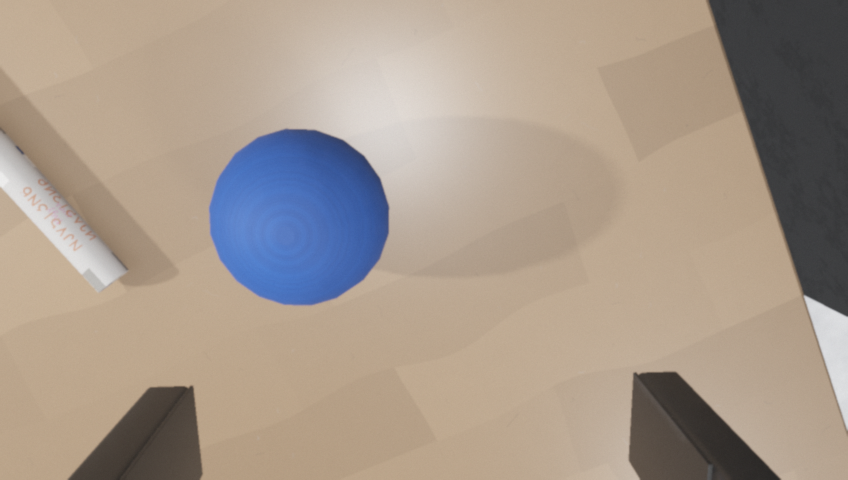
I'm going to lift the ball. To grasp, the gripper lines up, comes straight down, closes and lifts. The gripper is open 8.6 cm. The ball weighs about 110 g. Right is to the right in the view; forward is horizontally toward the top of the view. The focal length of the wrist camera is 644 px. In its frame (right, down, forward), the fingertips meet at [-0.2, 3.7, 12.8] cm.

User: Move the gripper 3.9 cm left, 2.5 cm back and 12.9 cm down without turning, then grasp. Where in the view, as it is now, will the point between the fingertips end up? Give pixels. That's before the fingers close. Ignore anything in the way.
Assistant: [313, 322]

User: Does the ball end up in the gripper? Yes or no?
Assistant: No

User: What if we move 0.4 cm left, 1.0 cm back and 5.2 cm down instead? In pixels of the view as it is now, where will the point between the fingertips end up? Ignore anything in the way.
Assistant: [400, 366]

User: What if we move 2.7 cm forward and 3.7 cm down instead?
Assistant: [413, 247]

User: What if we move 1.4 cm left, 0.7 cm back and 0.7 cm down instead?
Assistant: [351, 438]

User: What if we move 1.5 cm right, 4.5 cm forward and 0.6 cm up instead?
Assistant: [499, 206]
